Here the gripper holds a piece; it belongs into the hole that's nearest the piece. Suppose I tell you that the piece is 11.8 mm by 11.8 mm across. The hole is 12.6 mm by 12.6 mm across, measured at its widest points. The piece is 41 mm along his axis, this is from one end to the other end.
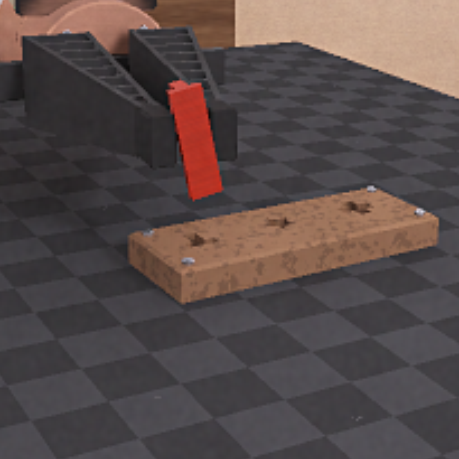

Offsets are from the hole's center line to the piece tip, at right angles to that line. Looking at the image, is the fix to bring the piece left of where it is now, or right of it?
The fix is to bring it left.
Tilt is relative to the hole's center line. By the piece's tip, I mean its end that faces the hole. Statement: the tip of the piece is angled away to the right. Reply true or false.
true
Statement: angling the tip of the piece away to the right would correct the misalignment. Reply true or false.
false
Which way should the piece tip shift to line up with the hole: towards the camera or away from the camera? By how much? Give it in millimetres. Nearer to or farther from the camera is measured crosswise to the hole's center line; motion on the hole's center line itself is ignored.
Can't tell exactly from this view: probably between 2.0 mm towards and 8.0 mm away. I'd look again from closer, or from another side.
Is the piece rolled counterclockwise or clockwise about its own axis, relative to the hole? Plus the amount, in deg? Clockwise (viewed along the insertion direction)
Hard to tell from this view: somewhere between 36 deg clockwise and 4 deg clockwise. A closer look or another angle would help.
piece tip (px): [202, 190]
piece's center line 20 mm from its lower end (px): [191, 139]
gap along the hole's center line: 20.5 mm
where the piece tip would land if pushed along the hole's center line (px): [202, 243]
